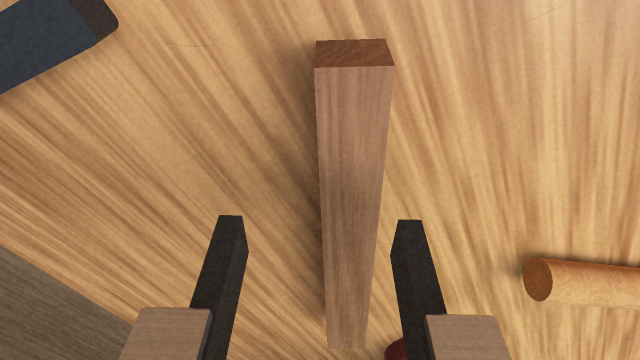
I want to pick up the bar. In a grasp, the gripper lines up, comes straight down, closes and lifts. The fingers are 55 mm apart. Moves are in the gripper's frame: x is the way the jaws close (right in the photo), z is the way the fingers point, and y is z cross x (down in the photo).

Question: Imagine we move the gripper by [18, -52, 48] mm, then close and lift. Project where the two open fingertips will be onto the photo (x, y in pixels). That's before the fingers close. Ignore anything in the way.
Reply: [298, 47] and [442, 50]

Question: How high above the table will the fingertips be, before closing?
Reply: 13 mm

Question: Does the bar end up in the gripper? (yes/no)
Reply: yes

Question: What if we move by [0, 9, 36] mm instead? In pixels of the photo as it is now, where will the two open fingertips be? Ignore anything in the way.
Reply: [262, 184] and [379, 187]
